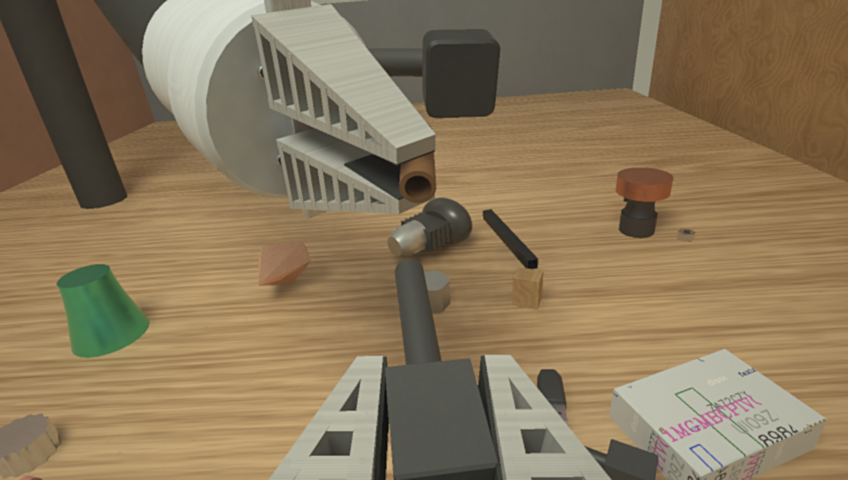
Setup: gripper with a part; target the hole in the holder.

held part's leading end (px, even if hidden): (408, 269)
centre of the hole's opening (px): (417, 187)
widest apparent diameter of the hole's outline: 27 px
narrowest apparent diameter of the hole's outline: 23 px
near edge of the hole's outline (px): (418, 175)
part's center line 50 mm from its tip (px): (438, 456)
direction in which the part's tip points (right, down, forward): [-0.13, -0.58, 0.81]
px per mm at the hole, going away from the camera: 3.1
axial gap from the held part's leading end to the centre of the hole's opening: 24.1 mm
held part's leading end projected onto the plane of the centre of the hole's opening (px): (410, 217)
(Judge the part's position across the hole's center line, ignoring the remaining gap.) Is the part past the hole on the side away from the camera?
Yes
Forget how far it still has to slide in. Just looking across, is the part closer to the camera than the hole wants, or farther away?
farther away
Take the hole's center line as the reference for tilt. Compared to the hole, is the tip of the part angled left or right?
Left.
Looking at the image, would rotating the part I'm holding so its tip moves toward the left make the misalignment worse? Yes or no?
Yes
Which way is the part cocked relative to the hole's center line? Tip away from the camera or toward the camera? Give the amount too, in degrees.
away, 1°
